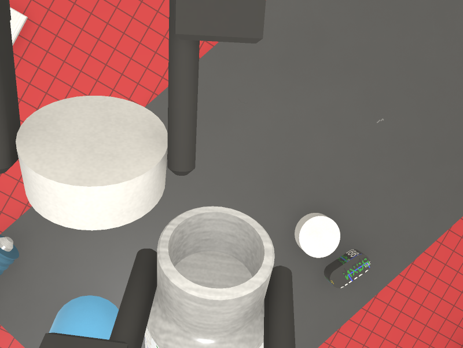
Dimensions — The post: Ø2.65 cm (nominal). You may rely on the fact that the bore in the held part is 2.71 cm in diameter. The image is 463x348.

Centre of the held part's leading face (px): (97, 180)
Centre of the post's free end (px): (216, 247)
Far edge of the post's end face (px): (211, 206)
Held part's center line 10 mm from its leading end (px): (95, 144)
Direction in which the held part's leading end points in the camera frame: [-0.15, 0.74, 0.66]
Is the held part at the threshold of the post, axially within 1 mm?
No
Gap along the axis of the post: 9.4 mm
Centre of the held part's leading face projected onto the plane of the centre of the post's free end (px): (101, 209)
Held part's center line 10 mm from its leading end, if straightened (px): (93, 144)
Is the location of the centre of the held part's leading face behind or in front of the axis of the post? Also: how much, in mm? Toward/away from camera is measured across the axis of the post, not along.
Behind, 12.2 mm
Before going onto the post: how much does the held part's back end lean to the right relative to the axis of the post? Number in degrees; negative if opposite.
+2
